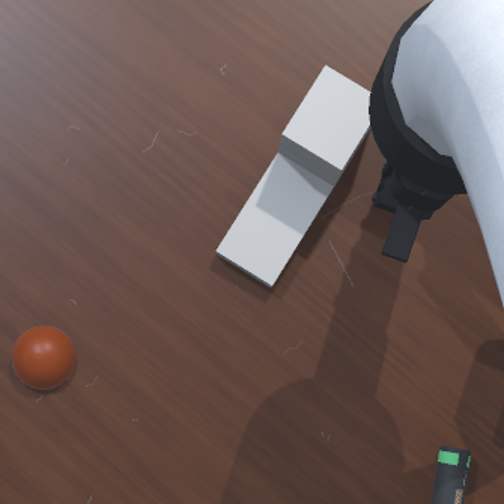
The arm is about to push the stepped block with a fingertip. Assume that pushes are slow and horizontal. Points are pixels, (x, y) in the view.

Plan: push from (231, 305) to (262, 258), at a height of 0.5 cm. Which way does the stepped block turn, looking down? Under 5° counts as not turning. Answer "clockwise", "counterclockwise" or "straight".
straight
